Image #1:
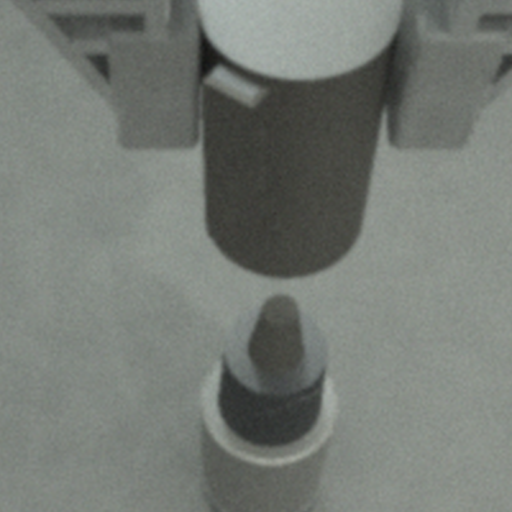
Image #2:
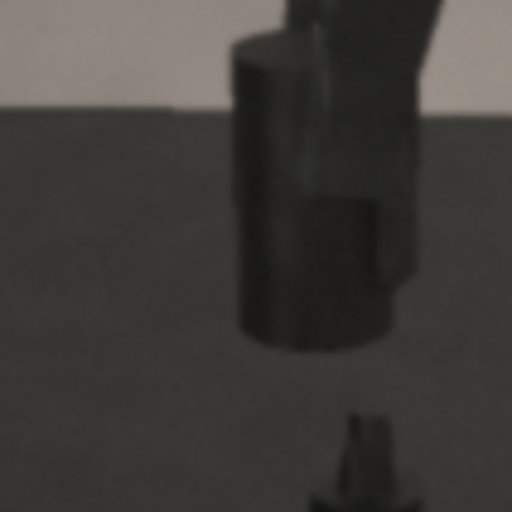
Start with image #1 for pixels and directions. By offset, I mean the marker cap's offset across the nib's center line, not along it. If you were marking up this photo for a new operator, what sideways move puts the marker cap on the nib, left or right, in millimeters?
Right, 0.9 mm
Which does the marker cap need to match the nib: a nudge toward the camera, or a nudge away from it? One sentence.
It needs a nudge toward the camera.
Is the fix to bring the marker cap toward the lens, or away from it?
Toward the lens, 6.2 mm.
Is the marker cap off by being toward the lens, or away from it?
Away from the lens, 6.2 mm.
